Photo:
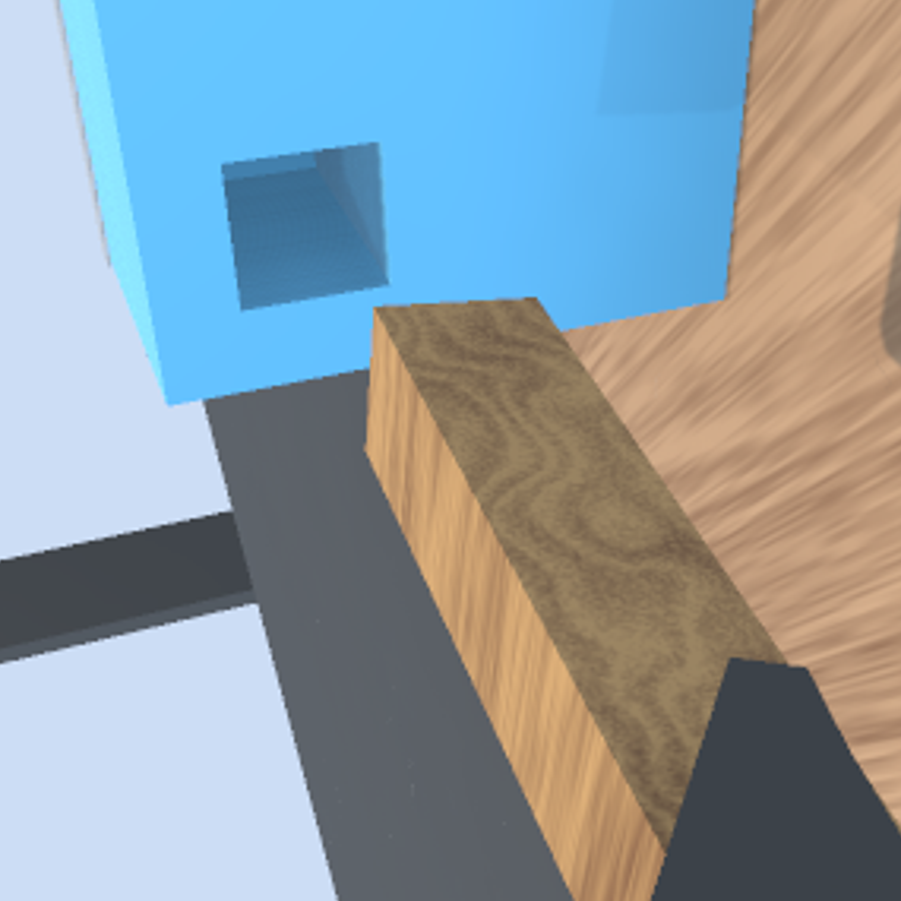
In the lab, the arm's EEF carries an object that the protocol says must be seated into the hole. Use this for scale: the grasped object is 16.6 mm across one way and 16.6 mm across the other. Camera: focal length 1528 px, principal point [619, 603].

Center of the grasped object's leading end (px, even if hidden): [448, 371]
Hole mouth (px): [310, 227]
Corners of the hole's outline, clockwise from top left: [220, 163], [382, 140], [391, 285], [240, 311]
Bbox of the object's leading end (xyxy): [370, 300, 527, 442]
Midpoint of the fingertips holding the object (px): [721, 823]
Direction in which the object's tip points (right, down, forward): [-0.37, -0.62, 0.69]
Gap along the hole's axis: 39.3 mm
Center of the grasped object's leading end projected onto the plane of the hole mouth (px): [339, 202]
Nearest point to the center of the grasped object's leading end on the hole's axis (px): [414, 400]
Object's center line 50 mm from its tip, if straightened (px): [656, 695]
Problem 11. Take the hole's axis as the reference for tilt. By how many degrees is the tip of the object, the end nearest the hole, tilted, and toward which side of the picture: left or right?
2.0° to the right
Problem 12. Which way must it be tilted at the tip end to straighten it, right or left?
left
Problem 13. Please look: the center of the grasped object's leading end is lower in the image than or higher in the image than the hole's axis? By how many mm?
Higher, 2.5 mm
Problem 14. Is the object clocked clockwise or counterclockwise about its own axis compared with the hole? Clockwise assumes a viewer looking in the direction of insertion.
Clockwise
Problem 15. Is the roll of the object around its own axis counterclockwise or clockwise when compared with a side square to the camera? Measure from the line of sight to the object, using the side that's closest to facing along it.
Clockwise
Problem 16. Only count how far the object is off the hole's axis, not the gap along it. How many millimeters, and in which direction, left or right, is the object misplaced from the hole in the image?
3.8 mm, right
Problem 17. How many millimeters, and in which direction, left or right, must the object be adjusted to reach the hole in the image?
3.8 mm, left
